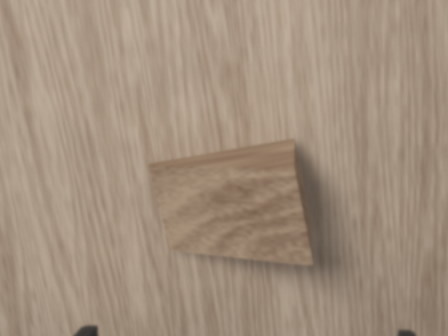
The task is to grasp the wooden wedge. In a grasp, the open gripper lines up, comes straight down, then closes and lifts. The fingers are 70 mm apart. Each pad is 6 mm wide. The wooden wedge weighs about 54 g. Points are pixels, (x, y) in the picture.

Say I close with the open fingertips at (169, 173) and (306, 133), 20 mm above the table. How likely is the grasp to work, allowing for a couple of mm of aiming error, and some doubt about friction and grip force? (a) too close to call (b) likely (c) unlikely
c
